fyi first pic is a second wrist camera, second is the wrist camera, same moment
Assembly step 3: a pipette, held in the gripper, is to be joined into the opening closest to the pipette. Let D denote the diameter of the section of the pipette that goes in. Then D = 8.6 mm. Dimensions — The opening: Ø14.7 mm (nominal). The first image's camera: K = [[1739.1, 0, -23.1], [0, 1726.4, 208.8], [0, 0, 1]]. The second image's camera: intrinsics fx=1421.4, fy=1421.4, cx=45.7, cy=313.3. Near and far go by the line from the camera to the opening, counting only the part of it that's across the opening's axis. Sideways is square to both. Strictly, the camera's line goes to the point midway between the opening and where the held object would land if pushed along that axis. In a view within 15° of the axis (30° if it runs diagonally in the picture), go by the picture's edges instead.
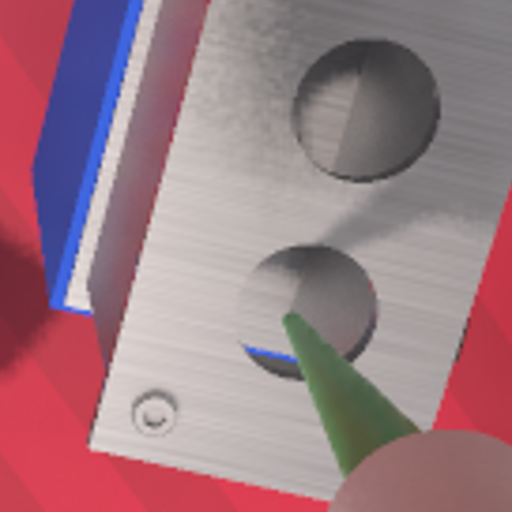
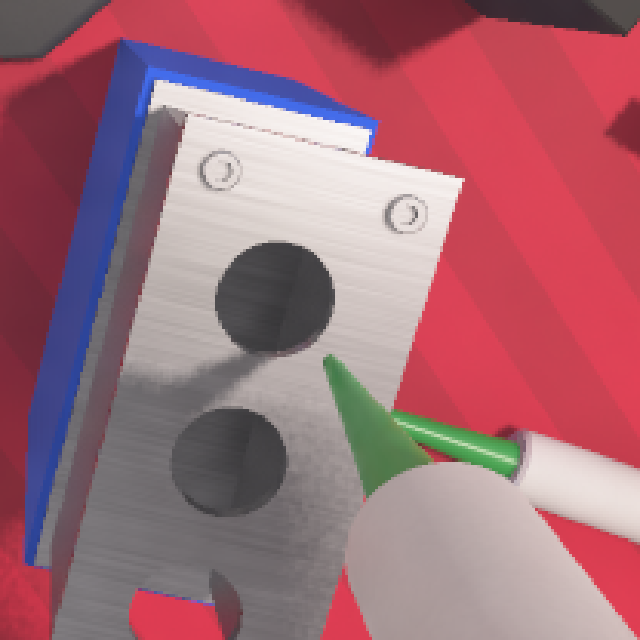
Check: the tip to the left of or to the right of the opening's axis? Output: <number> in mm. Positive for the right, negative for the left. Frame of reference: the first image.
-1.6
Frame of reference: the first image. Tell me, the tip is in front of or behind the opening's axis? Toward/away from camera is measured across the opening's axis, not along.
in front
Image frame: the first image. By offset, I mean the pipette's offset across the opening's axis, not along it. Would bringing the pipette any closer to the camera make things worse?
Yes
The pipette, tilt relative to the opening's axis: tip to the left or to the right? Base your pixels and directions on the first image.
left
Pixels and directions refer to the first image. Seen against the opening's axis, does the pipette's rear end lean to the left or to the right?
right
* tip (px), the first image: (291, 320)
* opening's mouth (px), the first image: (306, 313)
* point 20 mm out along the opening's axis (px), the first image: (347, 380)
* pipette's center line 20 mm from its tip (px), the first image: (338, 390)
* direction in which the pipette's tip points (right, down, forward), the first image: [-0.02, -0.22, 0.97]
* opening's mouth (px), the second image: (275, 300)
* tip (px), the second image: (330, 361)
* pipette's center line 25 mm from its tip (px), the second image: (376, 440)
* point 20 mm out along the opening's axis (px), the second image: (304, 343)
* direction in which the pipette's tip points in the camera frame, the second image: [0.01, -0.27, 0.96]
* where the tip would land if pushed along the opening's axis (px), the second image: (307, 330)
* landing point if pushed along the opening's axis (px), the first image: (267, 277)
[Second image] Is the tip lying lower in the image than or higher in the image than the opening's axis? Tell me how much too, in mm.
3.8 mm lower
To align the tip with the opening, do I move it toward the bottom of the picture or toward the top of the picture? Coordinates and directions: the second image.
up
